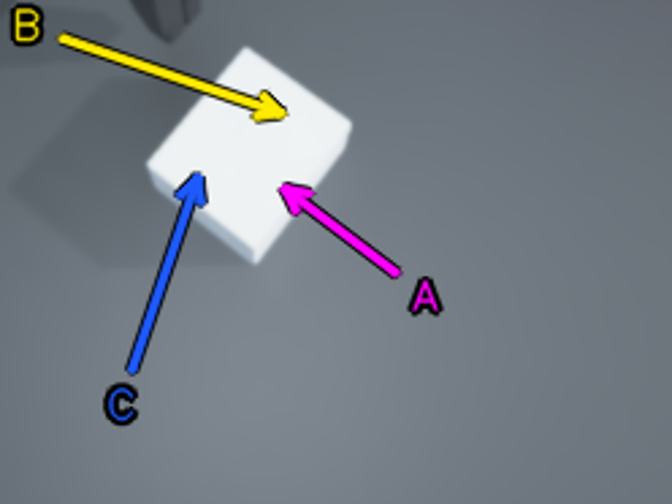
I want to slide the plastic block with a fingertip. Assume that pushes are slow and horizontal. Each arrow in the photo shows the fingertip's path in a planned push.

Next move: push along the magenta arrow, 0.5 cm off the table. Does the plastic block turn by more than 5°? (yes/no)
no

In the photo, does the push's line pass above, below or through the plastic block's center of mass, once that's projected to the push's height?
Through it

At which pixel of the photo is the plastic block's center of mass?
[249, 156]

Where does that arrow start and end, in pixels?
From [395, 272] to [285, 189]
